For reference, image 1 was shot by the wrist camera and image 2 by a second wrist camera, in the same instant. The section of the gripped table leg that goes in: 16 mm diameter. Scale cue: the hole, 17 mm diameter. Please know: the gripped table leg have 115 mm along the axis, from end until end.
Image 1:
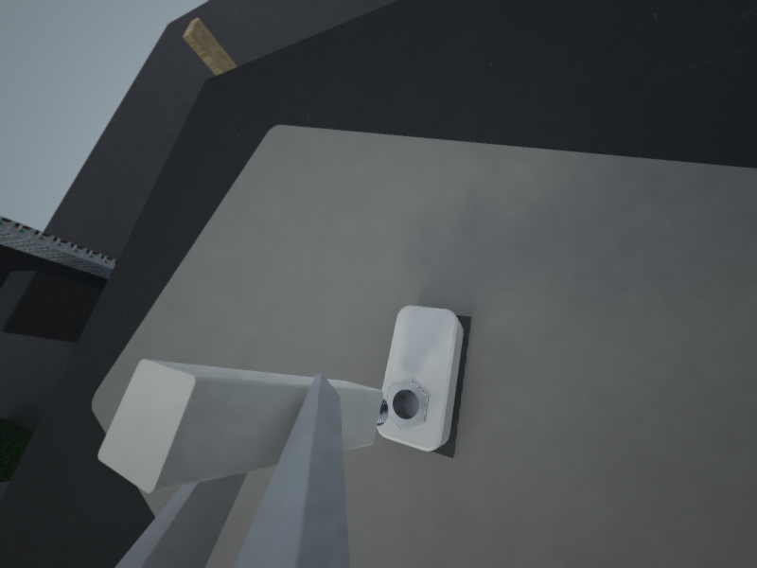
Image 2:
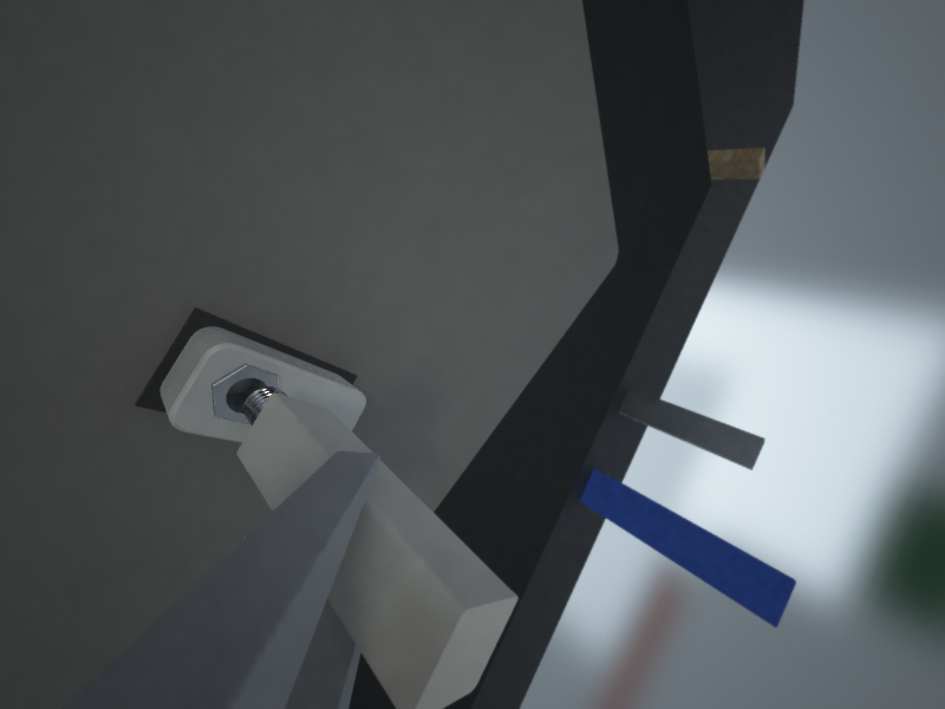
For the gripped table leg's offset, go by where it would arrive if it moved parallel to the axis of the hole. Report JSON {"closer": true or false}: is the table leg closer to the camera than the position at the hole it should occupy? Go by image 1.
{"closer": false}
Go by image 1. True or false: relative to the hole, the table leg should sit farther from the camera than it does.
False
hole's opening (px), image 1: (405, 404)
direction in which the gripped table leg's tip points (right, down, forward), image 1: [0.38, 0.36, 0.85]
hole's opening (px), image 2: (248, 395)
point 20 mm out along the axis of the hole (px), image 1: (395, 403)
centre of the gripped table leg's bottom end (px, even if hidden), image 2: (265, 404)
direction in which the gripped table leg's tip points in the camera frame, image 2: [-0.69, -0.30, 0.66]
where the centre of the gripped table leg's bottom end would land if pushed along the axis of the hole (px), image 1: (393, 409)
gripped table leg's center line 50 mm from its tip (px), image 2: (319, 470)
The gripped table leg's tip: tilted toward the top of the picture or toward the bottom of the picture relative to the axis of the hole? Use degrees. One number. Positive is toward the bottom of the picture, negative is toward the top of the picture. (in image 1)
0
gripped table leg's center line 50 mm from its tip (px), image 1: (325, 412)
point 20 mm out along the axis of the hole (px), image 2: (262, 414)
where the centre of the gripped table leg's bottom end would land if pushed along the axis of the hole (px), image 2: (244, 378)
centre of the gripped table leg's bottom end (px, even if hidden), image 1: (375, 410)
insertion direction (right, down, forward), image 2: [-0.69, -0.30, 0.66]
